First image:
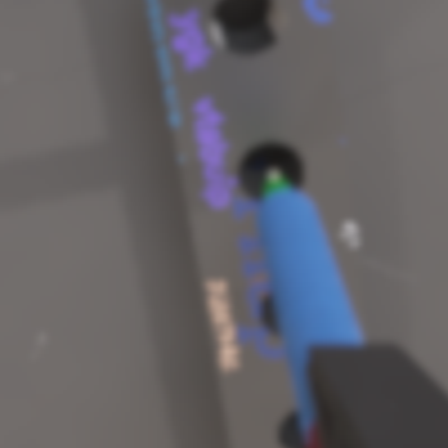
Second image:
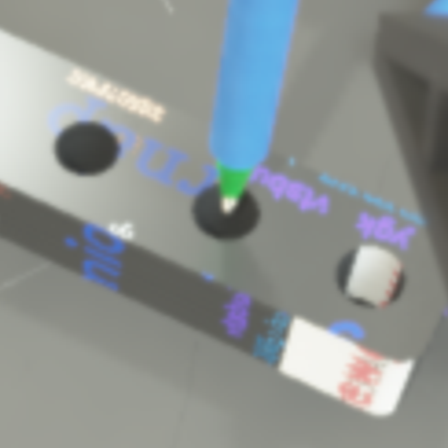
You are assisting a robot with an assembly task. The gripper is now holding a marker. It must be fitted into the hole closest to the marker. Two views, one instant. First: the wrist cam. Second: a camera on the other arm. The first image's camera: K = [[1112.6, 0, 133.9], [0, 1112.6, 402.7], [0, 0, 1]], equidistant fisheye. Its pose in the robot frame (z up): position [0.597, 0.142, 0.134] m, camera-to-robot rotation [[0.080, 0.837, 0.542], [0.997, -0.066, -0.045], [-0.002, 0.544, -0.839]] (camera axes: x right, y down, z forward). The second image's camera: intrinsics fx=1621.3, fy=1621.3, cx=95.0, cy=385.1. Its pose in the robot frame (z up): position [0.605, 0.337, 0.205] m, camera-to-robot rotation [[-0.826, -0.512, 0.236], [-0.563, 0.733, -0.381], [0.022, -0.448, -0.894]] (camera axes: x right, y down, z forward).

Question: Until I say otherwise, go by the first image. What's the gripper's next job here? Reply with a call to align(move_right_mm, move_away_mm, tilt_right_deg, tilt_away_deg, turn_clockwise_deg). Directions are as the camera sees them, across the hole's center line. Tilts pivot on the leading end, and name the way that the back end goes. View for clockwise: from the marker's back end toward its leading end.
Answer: align(-0.1, 0.3, 0, 0, 0)
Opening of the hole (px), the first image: (271, 173)
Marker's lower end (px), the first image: (272, 174)
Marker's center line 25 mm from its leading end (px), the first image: (286, 222)
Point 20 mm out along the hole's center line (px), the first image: (282, 210)
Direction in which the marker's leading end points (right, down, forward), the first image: [0.00, -0.54, 0.84]
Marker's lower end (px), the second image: (227, 208)
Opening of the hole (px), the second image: (225, 211)
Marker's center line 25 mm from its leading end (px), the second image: (239, 139)
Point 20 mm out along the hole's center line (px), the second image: (235, 157)
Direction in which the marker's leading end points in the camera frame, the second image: [-0.02, 0.45, 0.89]
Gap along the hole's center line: 1 mm
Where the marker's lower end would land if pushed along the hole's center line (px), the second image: (227, 212)
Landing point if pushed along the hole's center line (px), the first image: (271, 172)
